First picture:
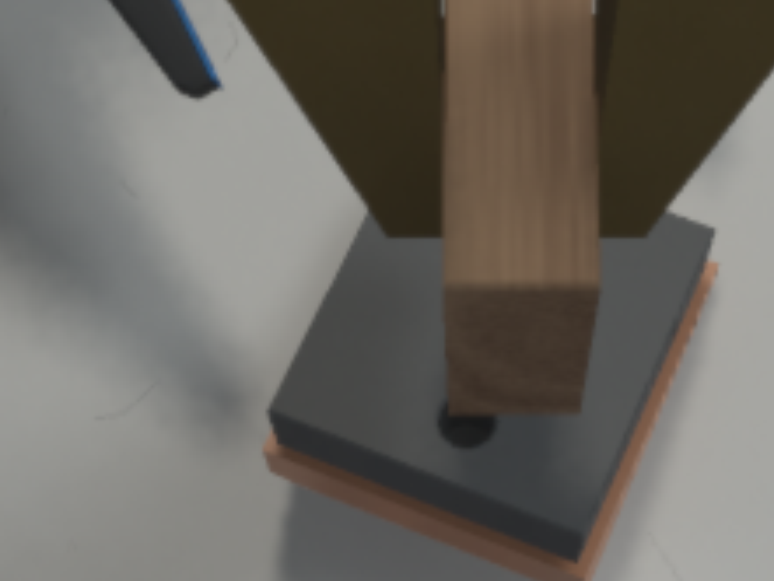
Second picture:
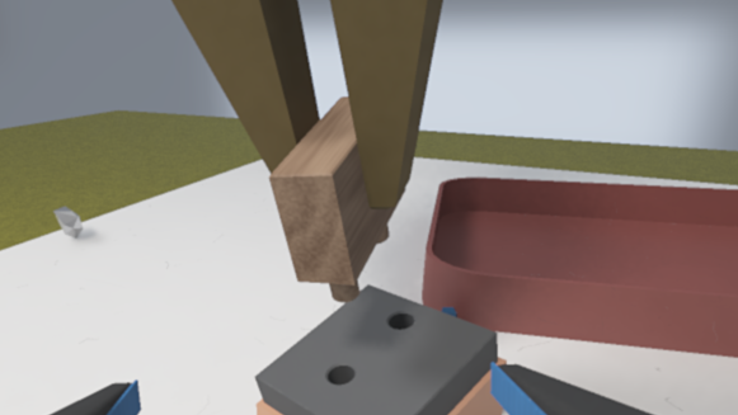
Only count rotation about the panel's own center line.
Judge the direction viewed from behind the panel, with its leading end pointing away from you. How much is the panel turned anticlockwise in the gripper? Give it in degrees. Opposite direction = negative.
0
